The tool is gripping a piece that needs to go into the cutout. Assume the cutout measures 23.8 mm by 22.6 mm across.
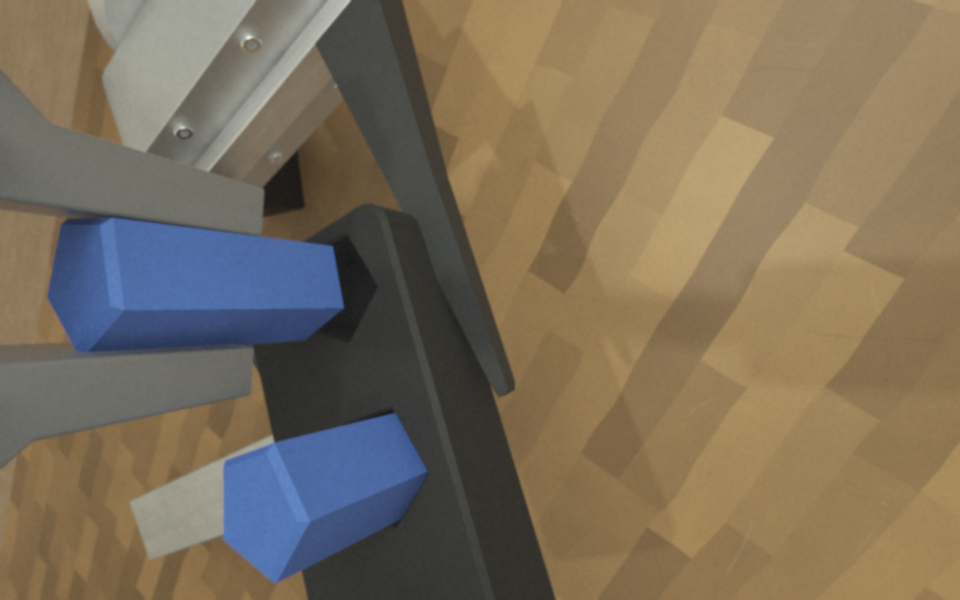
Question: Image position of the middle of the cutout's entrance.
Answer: (333, 290)

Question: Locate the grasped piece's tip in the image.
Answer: (311, 288)

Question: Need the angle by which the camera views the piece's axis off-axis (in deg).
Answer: 47

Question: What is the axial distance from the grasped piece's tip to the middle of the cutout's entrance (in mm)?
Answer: 2.4

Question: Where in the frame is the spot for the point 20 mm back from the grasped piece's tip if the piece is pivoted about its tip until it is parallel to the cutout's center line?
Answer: (228, 283)

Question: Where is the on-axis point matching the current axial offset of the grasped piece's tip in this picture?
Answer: (324, 289)

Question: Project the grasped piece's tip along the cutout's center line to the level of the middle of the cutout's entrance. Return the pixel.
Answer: (320, 288)

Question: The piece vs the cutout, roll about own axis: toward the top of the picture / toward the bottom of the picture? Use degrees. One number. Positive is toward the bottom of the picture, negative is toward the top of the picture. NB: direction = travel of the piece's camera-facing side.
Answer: +25

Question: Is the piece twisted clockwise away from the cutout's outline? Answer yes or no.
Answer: Yes

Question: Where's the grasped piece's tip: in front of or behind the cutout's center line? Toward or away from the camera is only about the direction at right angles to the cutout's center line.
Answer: Behind

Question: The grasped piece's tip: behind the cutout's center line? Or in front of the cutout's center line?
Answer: Behind

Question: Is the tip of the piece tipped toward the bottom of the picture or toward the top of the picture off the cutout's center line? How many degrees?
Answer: 1° up
